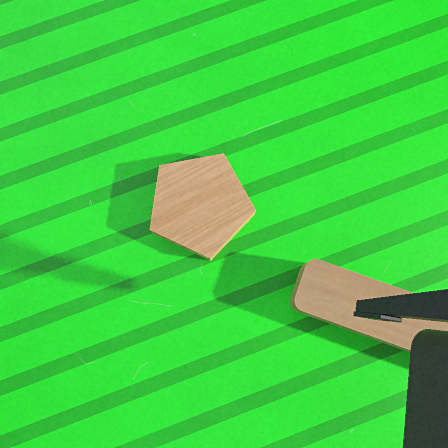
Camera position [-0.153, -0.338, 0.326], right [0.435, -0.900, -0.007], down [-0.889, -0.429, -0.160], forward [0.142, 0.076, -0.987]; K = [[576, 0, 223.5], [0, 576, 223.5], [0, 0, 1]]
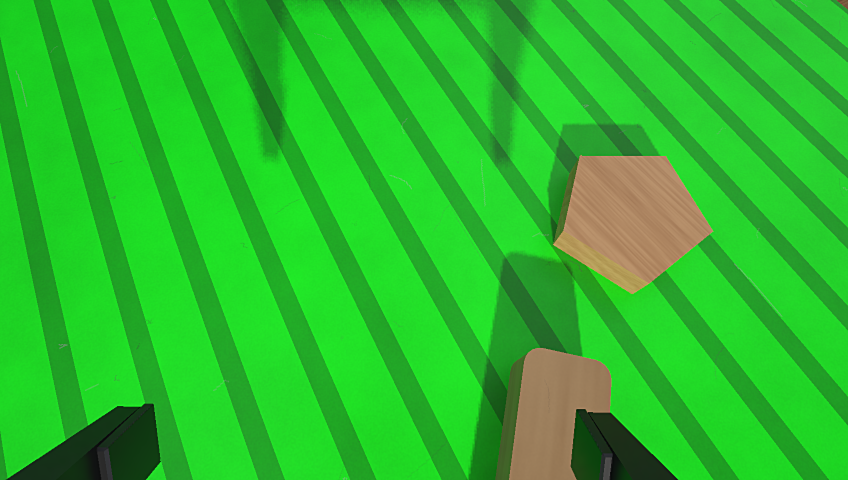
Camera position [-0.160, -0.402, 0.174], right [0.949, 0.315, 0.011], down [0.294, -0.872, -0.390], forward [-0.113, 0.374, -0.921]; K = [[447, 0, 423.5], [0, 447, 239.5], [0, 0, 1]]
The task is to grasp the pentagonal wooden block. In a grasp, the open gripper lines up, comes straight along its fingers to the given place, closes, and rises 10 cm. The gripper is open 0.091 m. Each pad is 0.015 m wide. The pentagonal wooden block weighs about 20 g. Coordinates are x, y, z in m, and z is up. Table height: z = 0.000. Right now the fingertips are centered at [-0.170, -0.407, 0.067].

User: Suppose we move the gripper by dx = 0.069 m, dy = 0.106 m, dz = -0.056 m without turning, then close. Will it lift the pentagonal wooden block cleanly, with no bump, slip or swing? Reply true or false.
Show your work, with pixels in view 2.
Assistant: Open fingertips: [522, 220] and [745, 223]
Their height above the table: 0.011 m
Way in: clear.
The fingers overlap it by 0.010 m from their tips.
Width at the pads: 0.058 m
Once gripped, the pads press on it head-on.
Weight: about 20 g
Center of mass: [626, 217]
The pads can hold that.
Answer: true

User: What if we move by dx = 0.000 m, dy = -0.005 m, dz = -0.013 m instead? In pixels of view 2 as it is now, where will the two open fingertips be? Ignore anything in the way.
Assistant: [175, 453] and [551, 458]

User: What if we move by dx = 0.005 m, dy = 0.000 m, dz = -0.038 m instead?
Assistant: [242, 437] and [548, 441]
